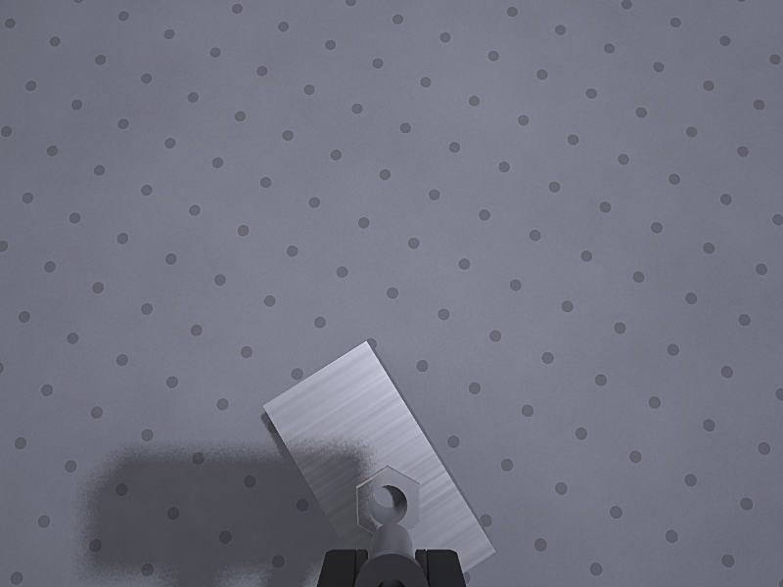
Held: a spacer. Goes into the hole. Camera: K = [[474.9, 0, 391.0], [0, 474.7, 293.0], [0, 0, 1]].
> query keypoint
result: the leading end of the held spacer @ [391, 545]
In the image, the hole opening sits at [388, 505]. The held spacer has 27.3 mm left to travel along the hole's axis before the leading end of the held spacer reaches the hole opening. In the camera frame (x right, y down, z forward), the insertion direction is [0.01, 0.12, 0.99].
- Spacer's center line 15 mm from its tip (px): [391, 570]
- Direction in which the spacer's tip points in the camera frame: [0.00, 0.24, 0.97]
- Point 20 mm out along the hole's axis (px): [386, 535]
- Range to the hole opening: 13.2 cm
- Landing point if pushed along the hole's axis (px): [392, 501]
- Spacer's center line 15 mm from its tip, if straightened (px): [390, 582]
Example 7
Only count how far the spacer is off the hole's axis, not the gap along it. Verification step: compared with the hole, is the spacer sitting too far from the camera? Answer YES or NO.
NO
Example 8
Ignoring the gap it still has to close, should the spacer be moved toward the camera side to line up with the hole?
No
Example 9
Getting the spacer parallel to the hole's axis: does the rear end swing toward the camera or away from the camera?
Away
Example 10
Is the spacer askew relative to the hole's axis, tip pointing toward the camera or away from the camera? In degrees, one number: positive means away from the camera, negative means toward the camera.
7
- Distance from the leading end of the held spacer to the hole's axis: 1.4 mm
